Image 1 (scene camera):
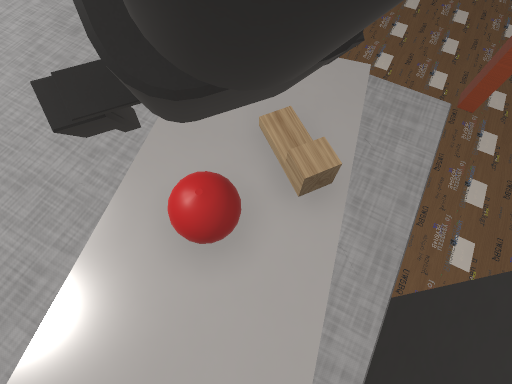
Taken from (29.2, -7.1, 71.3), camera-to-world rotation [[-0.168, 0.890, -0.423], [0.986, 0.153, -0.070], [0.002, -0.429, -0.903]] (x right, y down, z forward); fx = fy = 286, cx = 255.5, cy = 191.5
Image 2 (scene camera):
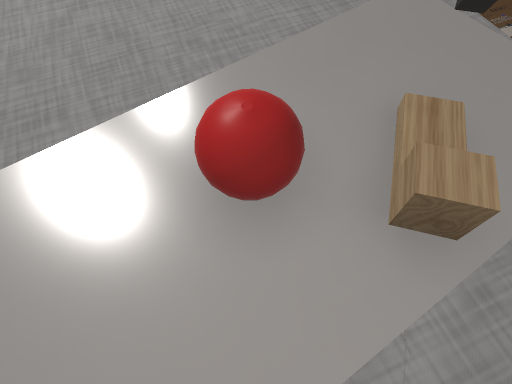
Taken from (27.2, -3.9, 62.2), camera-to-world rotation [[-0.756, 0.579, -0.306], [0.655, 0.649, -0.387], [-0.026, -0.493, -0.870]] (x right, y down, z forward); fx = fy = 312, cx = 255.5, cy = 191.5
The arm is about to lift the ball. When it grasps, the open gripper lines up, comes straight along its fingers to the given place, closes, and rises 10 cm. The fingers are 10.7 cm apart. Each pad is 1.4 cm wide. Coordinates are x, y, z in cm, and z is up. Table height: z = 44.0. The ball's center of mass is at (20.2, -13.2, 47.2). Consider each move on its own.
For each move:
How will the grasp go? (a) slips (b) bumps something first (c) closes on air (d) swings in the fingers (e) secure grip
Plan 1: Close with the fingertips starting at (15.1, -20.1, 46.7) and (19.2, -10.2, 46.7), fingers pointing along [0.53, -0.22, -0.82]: b
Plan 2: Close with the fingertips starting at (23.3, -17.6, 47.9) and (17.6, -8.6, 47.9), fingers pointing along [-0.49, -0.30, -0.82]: e
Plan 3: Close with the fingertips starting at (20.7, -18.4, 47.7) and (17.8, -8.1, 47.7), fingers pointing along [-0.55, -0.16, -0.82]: e
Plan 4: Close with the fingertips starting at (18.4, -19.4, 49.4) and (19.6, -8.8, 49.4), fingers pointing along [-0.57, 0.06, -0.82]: a
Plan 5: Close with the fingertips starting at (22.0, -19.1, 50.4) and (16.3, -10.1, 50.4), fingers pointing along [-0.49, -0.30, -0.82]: a
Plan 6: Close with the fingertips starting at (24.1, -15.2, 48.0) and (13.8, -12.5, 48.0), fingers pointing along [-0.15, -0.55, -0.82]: e
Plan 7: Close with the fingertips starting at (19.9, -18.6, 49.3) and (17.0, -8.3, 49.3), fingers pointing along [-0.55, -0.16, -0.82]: a
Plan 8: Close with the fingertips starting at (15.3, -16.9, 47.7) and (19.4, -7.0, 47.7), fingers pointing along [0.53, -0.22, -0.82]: a
